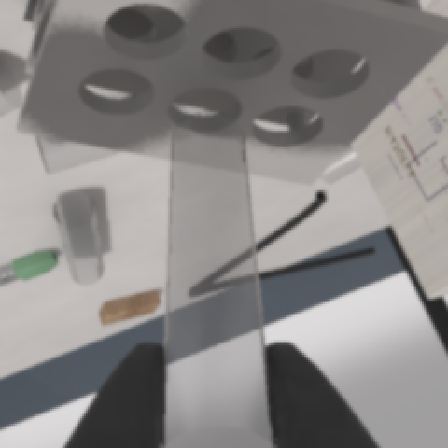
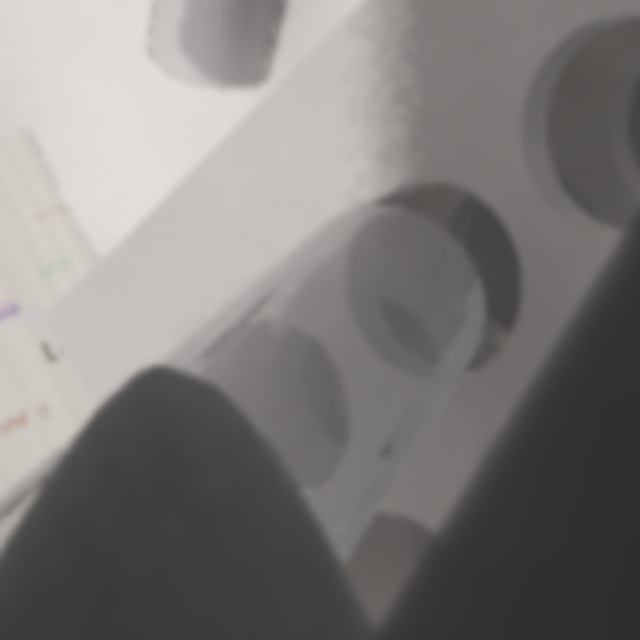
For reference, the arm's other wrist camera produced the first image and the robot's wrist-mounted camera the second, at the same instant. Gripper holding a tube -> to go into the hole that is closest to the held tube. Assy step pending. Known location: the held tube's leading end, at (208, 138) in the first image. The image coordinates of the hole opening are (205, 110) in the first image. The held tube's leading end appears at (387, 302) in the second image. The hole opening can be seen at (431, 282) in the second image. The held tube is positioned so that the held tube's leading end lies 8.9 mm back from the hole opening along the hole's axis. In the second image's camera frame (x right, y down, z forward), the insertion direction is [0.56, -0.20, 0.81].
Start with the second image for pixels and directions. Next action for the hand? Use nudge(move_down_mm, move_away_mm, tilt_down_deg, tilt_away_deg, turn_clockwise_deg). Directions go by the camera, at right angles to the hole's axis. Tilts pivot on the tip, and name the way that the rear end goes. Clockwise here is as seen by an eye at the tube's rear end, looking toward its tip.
nudge(-0.9, 0.2, -12, 13, 0)
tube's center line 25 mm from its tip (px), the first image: (210, 210)
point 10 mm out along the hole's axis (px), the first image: (206, 144)
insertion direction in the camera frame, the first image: [-0.01, -0.79, 0.62]
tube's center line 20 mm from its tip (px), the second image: (324, 375)
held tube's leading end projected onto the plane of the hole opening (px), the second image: (435, 291)
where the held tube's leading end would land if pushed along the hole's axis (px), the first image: (206, 108)

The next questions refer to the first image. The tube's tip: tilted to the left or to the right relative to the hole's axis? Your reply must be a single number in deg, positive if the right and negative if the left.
0

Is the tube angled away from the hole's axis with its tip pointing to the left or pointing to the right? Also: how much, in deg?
0 degrees

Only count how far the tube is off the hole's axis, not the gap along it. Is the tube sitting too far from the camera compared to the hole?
No

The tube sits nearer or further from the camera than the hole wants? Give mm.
Nearer, 0.8 mm.

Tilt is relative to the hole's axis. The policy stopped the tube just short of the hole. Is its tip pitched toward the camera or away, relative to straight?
Its tip is pitched away from the camera.
